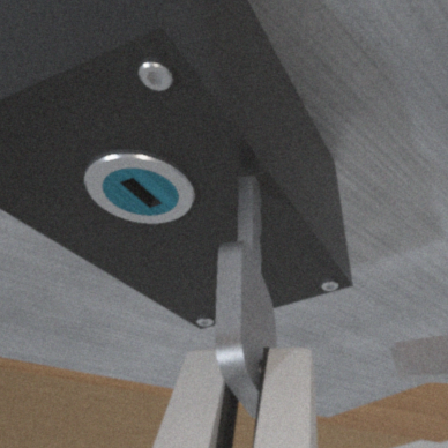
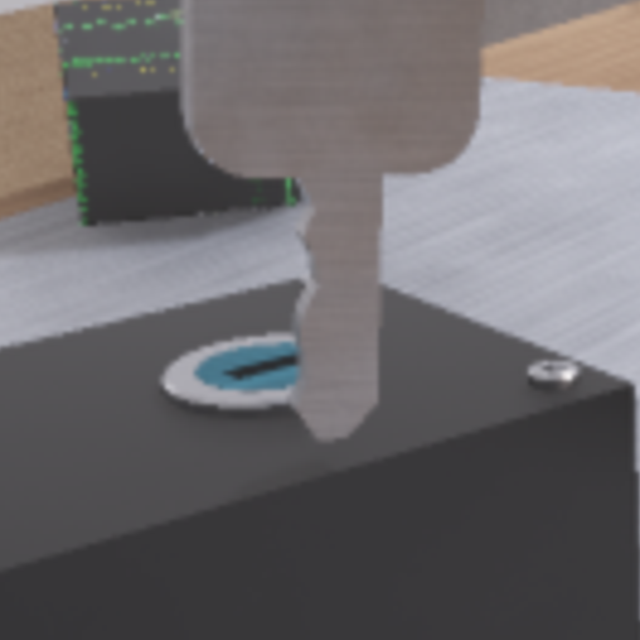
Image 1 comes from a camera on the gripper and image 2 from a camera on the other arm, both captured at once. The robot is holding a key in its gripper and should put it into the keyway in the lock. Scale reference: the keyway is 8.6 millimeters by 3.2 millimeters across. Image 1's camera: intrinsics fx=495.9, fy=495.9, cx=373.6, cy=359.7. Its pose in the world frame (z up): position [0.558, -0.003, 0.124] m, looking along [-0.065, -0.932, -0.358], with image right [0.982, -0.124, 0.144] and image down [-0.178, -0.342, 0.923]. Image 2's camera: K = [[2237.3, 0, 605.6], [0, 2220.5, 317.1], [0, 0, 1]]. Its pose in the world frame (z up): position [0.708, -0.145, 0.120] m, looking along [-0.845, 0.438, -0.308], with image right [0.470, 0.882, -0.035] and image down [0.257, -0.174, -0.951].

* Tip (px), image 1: (251, 181)
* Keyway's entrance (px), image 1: (141, 193)
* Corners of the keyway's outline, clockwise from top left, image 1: (119, 182), (132, 177), (162, 203), (149, 207)
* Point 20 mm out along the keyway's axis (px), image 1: (139, 277)
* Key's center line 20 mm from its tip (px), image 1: (250, 258)
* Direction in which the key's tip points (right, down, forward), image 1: [-0.11, -0.89, 0.45]
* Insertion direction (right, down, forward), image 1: [-0.14, -0.92, 0.36]
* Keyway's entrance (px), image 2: (268, 366)
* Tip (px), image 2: (327, 434)
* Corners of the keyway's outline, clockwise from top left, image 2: (220, 372), (298, 352), (315, 360), (237, 380)
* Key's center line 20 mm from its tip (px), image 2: (331, 212)
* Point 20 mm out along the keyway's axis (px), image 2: (251, 166)
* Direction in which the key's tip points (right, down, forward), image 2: [-0.05, 0.97, 0.24]
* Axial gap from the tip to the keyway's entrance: 1 mm
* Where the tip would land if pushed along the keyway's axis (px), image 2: (328, 440)
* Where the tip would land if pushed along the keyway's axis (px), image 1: (250, 179)
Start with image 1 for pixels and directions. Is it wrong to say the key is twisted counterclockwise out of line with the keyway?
Yes
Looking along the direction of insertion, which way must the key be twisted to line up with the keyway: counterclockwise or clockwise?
counterclockwise
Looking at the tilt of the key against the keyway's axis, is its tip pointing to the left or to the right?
Right
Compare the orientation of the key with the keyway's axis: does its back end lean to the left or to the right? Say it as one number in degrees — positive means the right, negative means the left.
-4
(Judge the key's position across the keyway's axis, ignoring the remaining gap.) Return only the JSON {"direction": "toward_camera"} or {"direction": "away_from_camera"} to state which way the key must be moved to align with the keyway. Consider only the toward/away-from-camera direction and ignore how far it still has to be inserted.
{"direction": "away_from_camera"}
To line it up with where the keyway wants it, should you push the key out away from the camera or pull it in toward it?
Push out
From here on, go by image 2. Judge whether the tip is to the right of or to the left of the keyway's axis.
Right
